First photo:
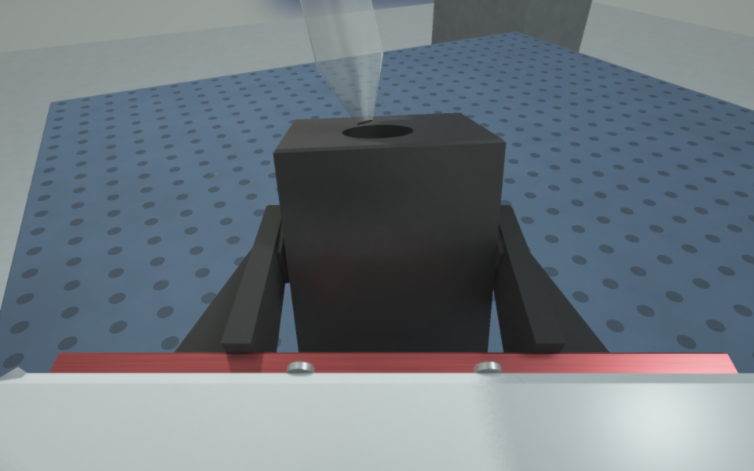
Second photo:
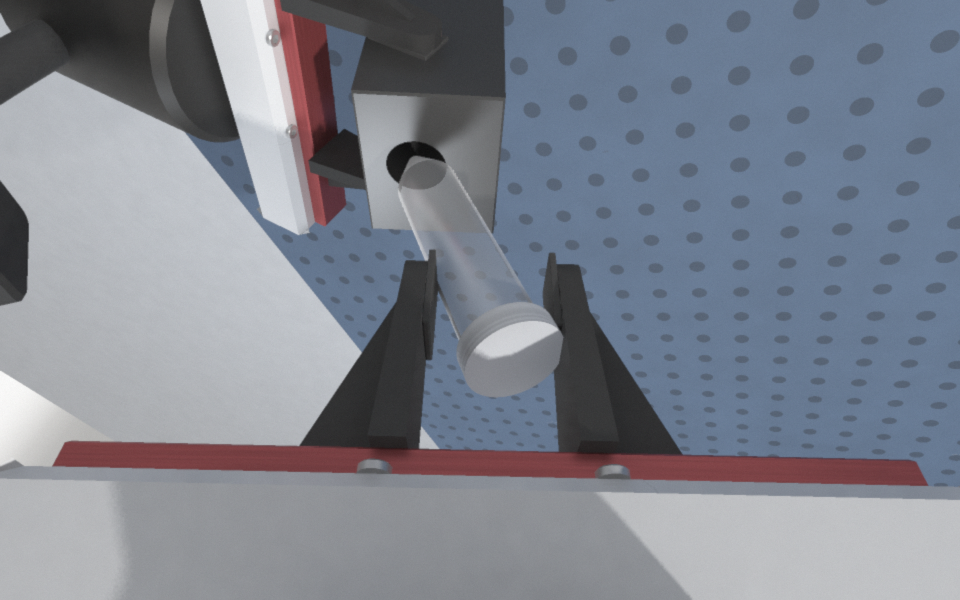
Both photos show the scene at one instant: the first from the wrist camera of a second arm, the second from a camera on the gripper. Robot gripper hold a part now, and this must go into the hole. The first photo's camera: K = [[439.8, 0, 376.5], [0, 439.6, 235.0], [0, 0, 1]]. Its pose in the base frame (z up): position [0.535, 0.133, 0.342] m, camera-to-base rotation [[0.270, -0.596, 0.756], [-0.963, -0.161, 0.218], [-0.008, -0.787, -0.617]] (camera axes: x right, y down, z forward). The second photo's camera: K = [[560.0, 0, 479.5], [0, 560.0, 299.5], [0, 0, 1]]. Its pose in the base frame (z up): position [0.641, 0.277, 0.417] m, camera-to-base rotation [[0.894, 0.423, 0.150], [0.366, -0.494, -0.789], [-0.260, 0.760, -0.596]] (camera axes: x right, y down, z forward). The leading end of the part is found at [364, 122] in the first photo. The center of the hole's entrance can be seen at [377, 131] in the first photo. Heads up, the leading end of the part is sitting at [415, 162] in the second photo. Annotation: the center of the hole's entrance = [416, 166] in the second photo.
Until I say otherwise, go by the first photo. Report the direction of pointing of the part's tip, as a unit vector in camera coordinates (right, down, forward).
[0.23, 0.97, 0.09]
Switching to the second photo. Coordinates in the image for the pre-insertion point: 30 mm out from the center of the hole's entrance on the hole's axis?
[406, 241]
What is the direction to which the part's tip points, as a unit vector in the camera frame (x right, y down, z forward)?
[-0.31, -0.63, 0.71]
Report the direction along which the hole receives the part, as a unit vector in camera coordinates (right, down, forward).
[0.02, -0.79, 0.61]
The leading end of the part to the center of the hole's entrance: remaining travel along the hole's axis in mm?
2.2 mm
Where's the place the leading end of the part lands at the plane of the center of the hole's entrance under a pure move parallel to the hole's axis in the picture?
[416, 157]
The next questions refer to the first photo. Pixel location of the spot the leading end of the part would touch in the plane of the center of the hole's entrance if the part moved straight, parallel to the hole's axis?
[365, 131]
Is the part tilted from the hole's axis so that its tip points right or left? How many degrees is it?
Right, 11°
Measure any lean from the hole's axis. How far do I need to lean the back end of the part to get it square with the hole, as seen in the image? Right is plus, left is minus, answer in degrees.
11°
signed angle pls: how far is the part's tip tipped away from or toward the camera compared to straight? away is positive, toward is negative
-19°
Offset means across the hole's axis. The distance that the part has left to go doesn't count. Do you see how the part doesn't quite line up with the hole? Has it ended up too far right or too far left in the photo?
It's ended up too far left.
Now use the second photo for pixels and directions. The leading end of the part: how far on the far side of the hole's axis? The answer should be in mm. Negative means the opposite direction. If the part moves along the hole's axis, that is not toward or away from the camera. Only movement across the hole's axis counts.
-3.1
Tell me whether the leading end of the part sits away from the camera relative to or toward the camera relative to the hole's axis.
Toward
